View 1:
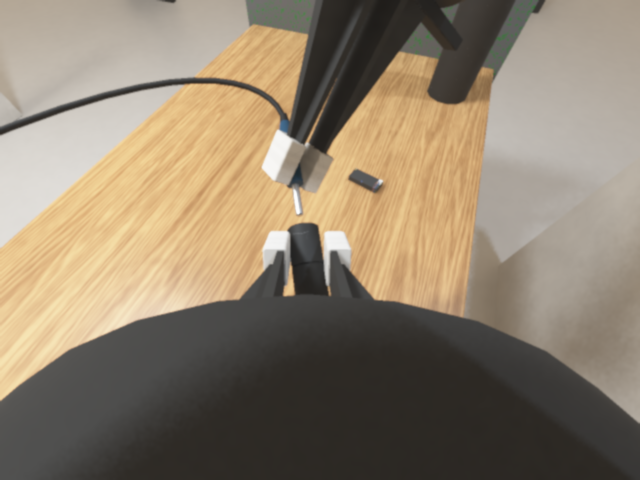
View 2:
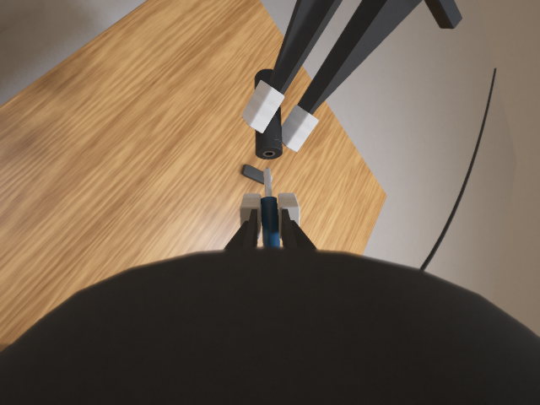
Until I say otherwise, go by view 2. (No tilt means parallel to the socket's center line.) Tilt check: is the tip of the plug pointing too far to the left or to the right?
left

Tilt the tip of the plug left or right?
Right

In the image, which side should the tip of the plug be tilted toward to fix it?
Right

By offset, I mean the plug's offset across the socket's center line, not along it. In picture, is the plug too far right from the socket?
No

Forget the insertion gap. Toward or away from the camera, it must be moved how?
Toward the camera
